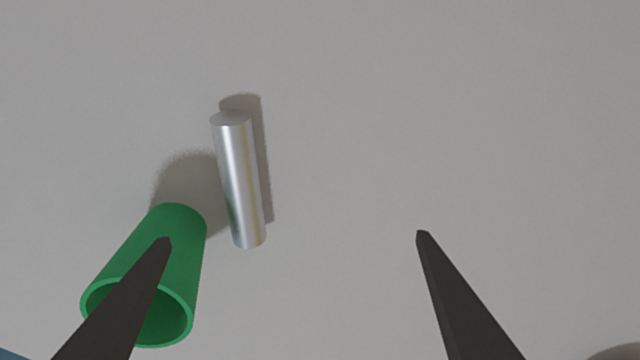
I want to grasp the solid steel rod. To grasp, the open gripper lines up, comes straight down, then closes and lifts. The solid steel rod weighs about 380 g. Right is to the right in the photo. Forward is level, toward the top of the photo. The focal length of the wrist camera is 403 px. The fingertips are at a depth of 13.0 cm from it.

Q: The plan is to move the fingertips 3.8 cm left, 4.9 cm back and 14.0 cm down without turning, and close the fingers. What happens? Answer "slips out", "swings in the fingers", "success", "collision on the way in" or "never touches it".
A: success

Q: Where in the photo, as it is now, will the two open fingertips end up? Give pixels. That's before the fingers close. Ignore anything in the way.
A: [191, 155] and [307, 152]

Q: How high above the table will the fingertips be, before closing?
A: 0.4 cm

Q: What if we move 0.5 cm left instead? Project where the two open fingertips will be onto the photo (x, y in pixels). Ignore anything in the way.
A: [154, 241] and [399, 235]

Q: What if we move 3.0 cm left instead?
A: [76, 242] and [321, 236]
